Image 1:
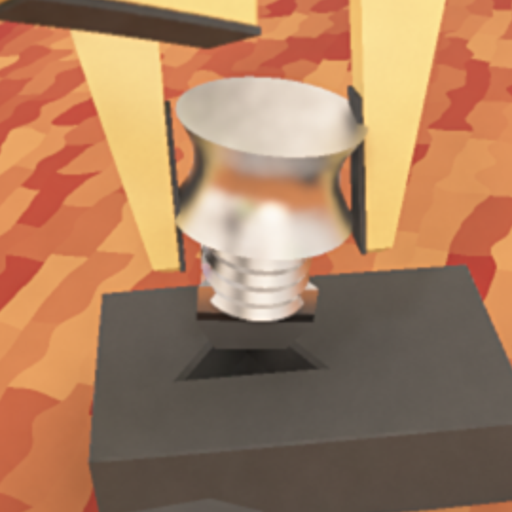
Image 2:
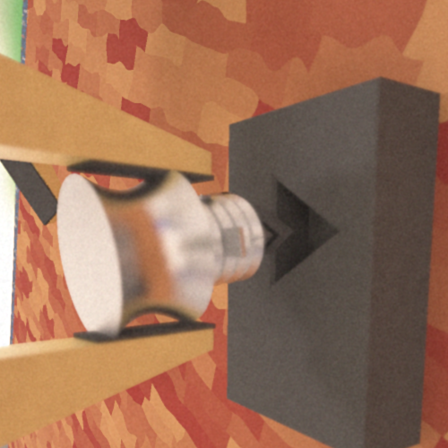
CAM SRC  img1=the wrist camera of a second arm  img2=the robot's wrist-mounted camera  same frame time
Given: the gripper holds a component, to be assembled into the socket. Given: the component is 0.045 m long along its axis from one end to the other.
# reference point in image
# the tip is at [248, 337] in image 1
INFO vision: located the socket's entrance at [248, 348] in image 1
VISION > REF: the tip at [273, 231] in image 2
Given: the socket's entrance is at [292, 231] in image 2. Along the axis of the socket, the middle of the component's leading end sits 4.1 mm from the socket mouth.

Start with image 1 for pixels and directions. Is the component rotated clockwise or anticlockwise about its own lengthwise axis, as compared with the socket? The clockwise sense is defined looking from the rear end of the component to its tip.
anticlockwise
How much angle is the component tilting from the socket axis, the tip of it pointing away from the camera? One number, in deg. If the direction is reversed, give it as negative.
0
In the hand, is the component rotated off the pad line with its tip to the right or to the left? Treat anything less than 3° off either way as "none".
left
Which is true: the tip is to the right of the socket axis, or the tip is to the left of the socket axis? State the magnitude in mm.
0.1 mm right
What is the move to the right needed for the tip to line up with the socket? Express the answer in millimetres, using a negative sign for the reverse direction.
-0.1
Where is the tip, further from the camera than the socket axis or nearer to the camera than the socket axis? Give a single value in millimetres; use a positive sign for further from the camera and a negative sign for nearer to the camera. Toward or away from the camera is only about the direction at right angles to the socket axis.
-2.1
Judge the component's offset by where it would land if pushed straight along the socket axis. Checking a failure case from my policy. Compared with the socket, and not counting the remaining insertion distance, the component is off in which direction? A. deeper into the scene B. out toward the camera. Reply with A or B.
B
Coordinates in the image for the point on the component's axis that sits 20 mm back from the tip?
[258, 244]
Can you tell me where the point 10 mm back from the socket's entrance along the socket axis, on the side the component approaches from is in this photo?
[245, 305]
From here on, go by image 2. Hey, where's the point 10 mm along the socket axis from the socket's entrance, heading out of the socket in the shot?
[258, 231]
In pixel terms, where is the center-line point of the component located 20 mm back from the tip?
[200, 243]
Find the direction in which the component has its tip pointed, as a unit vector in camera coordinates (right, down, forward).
[0.81, -0.20, 0.54]
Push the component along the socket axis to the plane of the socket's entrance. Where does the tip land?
[286, 232]
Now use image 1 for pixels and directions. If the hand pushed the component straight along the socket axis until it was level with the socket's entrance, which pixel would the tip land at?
[249, 354]
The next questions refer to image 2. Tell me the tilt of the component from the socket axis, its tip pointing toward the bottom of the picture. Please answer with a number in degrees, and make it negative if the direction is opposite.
-8
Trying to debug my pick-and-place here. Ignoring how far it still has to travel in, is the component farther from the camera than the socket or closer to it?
Farther
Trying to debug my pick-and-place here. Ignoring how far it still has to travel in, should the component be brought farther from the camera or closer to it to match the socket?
Closer
